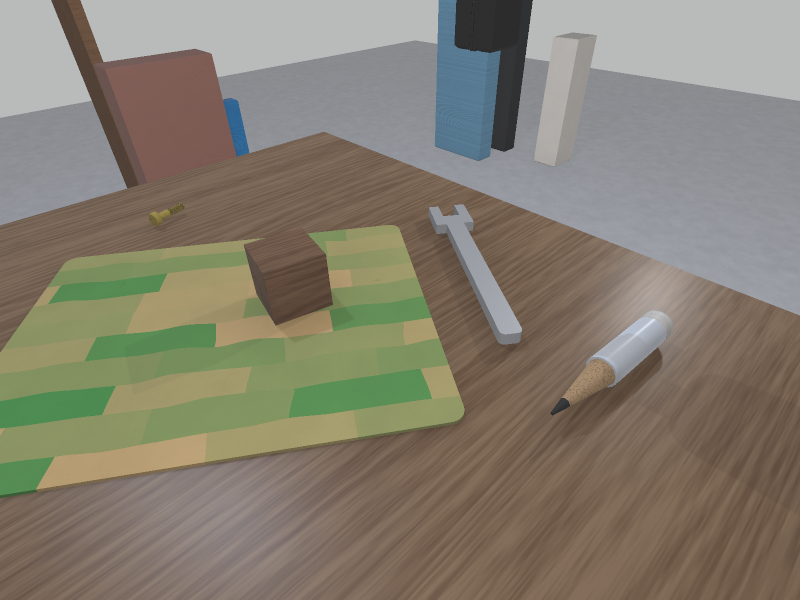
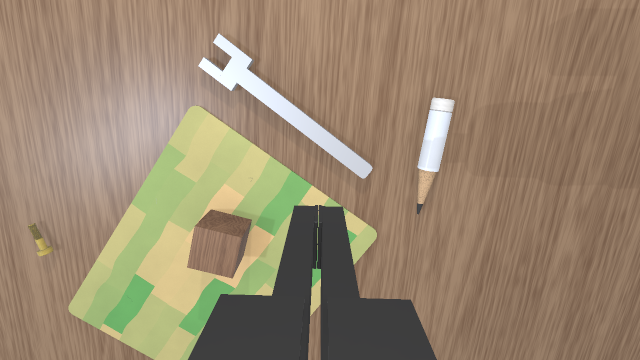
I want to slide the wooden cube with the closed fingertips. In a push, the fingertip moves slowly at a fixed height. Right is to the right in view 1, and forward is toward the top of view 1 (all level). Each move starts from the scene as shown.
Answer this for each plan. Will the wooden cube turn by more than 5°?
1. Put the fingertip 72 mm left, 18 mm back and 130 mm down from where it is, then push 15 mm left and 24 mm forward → Yes.
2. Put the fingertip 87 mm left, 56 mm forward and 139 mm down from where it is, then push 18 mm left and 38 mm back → Yes.
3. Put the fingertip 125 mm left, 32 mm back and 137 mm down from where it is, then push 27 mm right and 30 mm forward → Yes.
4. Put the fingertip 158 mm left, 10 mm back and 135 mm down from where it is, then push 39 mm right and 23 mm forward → Yes.
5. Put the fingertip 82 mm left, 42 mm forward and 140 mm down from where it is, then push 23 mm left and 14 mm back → Yes.
